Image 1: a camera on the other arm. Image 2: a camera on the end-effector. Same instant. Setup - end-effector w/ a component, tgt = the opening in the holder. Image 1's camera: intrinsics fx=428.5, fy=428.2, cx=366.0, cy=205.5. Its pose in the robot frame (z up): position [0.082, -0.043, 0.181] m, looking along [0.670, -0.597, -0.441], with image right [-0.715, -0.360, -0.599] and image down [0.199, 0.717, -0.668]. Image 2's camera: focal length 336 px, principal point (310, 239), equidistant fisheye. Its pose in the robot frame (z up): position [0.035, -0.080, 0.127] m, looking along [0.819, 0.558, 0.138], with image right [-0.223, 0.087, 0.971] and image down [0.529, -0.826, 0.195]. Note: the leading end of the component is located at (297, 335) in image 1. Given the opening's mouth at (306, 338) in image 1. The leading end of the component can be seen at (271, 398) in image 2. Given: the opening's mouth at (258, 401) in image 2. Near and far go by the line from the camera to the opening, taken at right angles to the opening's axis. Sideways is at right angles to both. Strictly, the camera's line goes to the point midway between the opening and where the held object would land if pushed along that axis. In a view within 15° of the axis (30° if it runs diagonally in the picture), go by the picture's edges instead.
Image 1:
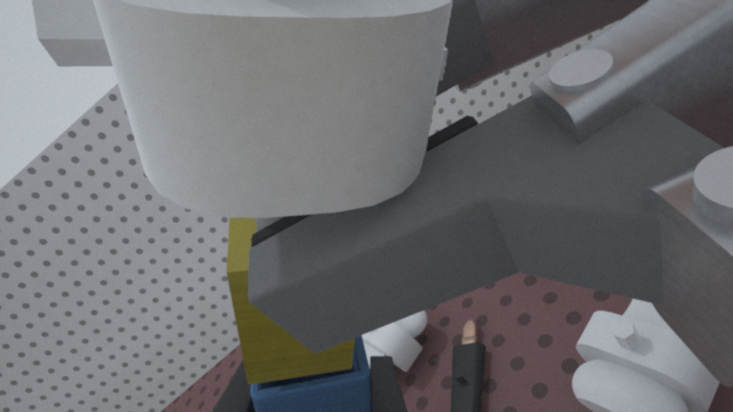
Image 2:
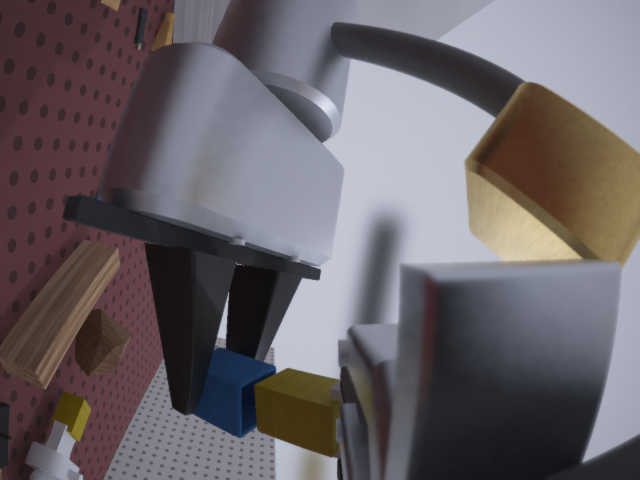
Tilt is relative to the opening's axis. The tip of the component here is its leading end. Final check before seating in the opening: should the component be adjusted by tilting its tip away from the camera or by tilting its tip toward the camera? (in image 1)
It should be adjusted by tilting its tip 4.8° toward the camera.
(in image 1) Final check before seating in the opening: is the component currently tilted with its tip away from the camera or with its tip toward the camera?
It is tilted with its tip 4.8° away from the camera.
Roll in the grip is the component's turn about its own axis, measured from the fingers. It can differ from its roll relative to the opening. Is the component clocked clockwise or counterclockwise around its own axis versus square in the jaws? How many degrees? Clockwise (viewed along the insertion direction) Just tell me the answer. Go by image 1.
0.6° counterclockwise
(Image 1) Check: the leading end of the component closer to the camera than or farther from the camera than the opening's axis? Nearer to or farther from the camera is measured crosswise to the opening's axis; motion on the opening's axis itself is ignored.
Closer
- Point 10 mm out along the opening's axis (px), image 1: (301, 302)
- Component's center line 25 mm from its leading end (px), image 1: (291, 232)
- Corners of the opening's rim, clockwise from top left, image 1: (260, 311), (344, 298), (360, 369), (260, 388)
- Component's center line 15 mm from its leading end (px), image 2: (310, 410)
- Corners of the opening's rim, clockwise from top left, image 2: (242, 388), (274, 370), (272, 412), (242, 433)
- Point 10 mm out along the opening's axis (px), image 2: (284, 411)
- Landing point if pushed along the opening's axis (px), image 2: (261, 394)
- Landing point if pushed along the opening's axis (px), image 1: (299, 349)
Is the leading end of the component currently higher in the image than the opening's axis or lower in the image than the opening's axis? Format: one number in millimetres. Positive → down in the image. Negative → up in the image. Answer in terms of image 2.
-2.7
